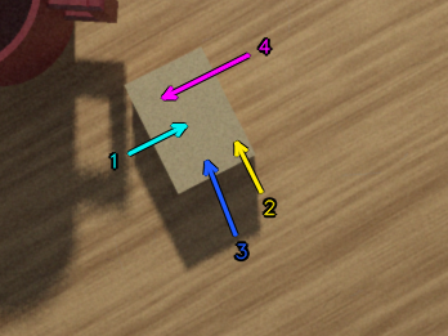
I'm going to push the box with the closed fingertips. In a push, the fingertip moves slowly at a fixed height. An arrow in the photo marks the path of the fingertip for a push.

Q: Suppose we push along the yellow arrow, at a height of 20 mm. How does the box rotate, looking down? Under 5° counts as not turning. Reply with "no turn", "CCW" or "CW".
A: CCW
